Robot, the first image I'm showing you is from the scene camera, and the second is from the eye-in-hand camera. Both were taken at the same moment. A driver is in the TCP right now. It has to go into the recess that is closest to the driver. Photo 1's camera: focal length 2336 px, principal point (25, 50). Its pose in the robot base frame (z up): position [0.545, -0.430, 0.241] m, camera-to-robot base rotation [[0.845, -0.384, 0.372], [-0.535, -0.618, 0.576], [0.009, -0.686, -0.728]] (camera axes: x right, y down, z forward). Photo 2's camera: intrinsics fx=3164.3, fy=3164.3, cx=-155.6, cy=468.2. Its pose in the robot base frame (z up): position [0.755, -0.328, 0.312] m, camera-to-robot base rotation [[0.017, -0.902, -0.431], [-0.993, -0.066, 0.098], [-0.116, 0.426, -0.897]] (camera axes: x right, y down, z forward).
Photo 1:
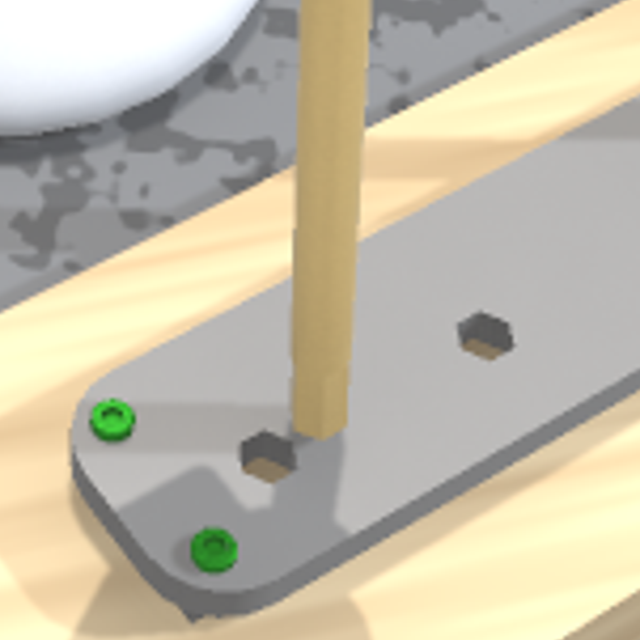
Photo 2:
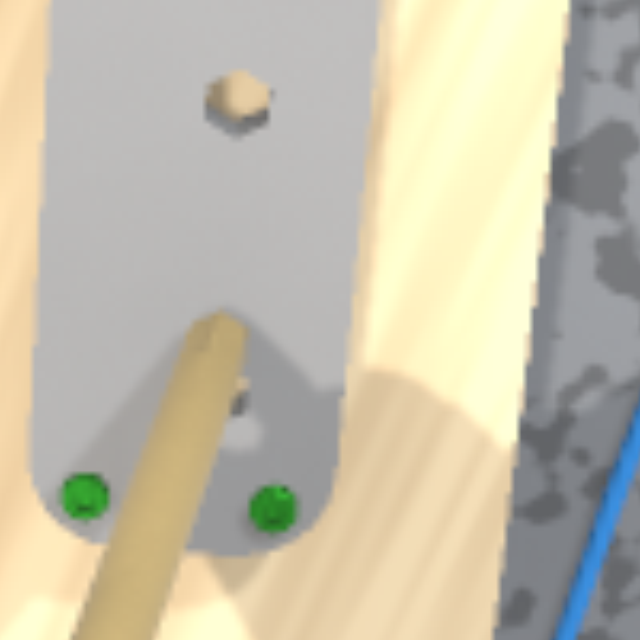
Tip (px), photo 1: (318, 419)
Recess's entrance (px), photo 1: (268, 456)
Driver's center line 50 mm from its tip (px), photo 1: (333, 40)
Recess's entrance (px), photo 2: (216, 394)
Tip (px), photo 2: (219, 339)
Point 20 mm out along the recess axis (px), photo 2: (213, 488)
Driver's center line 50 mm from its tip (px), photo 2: (132, 584)
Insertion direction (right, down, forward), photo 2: [0.12, -0.43, 0.90]
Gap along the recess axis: 1.6 mm
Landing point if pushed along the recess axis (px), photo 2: (219, 333)
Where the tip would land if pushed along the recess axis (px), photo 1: (316, 428)
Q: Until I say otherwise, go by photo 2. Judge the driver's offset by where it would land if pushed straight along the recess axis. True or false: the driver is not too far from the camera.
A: True
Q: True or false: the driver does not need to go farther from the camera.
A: False
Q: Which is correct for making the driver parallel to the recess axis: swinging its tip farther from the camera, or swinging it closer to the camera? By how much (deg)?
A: Closer, 0.5°
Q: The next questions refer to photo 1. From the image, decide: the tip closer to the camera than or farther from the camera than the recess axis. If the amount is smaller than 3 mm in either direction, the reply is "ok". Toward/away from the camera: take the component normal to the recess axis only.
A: Farther
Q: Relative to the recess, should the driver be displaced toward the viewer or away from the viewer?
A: Toward the viewer
